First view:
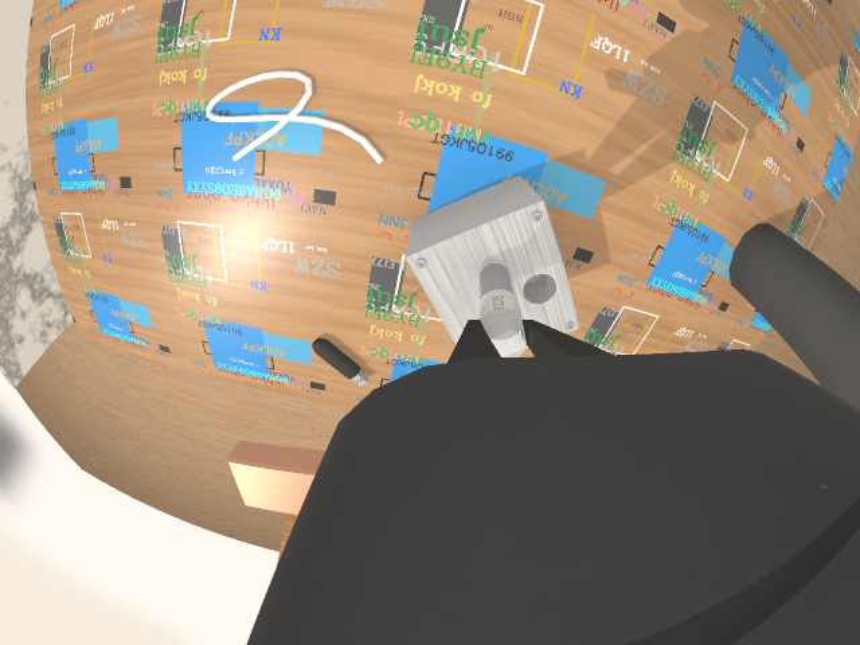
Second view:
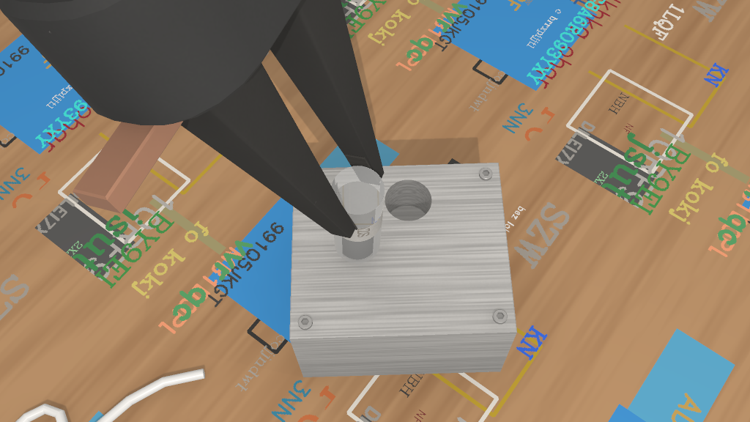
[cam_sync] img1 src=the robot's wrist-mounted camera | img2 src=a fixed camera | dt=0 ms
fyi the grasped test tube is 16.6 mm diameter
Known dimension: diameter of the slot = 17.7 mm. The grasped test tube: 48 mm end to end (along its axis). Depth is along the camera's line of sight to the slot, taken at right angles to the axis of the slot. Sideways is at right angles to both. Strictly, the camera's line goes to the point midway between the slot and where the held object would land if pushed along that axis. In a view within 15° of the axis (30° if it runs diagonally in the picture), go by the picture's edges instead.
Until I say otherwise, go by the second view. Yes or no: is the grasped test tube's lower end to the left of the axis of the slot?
yes
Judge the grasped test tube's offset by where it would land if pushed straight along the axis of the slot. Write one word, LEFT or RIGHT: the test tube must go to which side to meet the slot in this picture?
RIGHT
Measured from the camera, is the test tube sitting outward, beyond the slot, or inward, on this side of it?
Inward
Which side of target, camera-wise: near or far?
Near.
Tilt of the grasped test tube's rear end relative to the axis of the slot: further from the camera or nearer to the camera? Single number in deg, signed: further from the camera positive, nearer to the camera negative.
-5
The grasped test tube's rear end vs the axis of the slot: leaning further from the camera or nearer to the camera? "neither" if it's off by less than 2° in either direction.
nearer
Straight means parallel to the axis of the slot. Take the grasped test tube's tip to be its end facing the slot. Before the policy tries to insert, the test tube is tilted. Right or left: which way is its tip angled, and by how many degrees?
Left, 2 degrees
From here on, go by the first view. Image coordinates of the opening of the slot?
(539, 289)
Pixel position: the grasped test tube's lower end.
(494, 274)
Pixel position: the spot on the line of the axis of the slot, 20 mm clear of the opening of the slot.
(550, 312)
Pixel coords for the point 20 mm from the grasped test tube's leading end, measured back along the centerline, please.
(498, 300)
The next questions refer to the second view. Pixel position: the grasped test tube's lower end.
(357, 242)
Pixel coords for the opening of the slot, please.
(408, 200)
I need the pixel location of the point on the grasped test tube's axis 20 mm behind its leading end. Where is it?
(357, 222)
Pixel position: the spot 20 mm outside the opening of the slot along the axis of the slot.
(409, 173)
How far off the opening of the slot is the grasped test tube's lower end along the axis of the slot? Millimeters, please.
2.5 mm
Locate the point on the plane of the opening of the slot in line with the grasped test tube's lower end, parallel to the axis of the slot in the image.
(357, 245)
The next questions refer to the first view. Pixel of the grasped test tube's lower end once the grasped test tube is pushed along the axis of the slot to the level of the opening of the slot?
(493, 271)
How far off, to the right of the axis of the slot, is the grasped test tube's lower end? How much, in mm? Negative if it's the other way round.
-18.0
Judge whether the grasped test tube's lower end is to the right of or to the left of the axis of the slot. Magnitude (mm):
left, 18.0 mm
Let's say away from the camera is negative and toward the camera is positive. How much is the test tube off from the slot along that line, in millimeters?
+19.6 mm
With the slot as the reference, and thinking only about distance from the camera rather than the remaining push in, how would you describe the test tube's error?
Closer to the camera than the target
